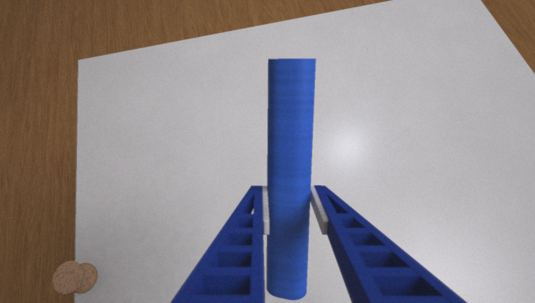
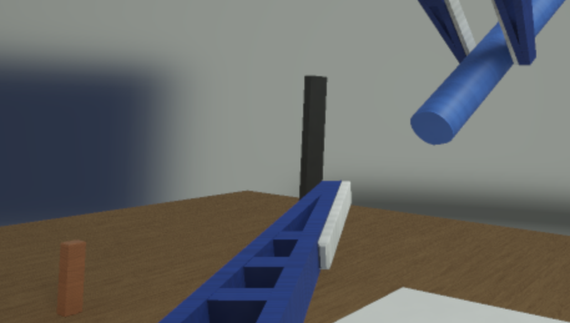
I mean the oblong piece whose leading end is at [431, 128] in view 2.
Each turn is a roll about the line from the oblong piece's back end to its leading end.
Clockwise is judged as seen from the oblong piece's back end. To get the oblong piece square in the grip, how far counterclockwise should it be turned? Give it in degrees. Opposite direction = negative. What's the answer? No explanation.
16

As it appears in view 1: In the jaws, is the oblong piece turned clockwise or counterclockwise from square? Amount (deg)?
Clockwise, 16 degrees

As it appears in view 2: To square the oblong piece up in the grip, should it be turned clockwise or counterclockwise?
Clockwise
